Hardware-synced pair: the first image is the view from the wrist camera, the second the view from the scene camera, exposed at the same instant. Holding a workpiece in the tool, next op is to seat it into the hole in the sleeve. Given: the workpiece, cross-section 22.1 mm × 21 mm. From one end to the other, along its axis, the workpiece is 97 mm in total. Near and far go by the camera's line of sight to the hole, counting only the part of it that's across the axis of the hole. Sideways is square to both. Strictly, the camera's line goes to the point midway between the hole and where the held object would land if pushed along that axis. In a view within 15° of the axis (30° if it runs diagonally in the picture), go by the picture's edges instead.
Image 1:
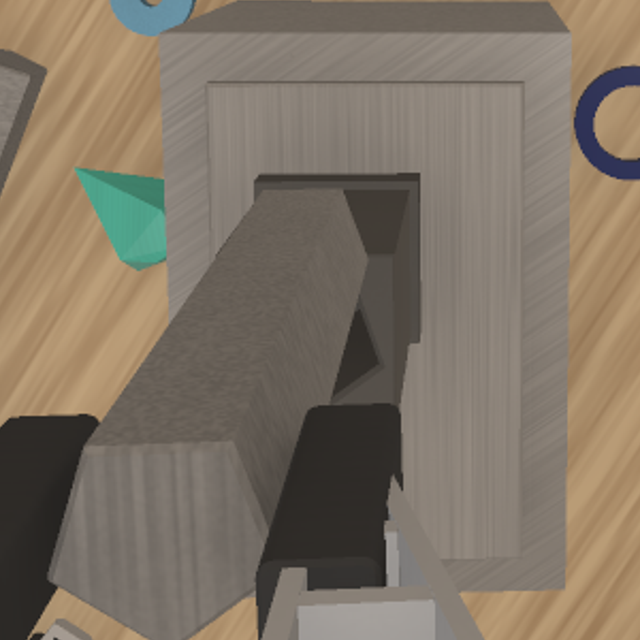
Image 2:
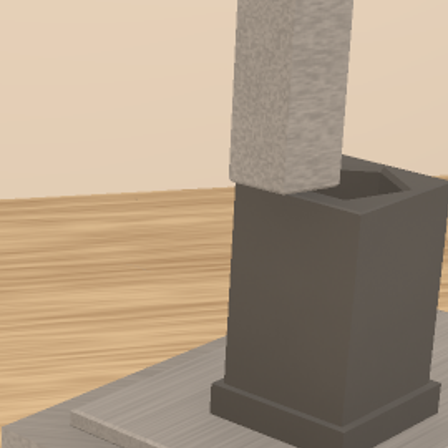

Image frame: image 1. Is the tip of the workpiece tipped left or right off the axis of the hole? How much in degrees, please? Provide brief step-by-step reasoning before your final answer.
Tip at (305, 240)
50 mm back along its center line: (253, 349)
If it were straight, that would be at (250, 349)
The difference has a component of 2.9 px right
At about 7.55 px/mm, that's 2.9 / 7.55 = 0.4 mm
Its back end leans asin(0.4 / 50) = 0° that way
So: 0°
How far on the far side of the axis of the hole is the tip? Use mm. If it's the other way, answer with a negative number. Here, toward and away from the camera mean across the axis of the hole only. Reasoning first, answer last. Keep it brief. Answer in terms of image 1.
Image 1: tip at (305, 240), hole at (307, 344)
Image 2: tip at (283, 179), hole at (344, 179)
Let g be the gap along the axis, d the offset away from image 1's camera, and s the offset to the right in image 1
s ≈ -7.7 mm
In image 1 it looks -16.5 mm out along the axis: 0.39 g + 0.92 d + 0.04 s = -16.5
In image 2 it looks -0.8 mm out along the axis: 0.96 g + 0.15 d + 0.23 s = -0.8
Solving: g = 4.0 mm, d = -19.3 mm
So: -19.3
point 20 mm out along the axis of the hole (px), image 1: (289, 390)
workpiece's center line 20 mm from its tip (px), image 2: (289, 81)
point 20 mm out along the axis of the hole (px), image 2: (352, 86)
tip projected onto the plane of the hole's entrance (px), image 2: (282, 198)
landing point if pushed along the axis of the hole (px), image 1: (308, 233)
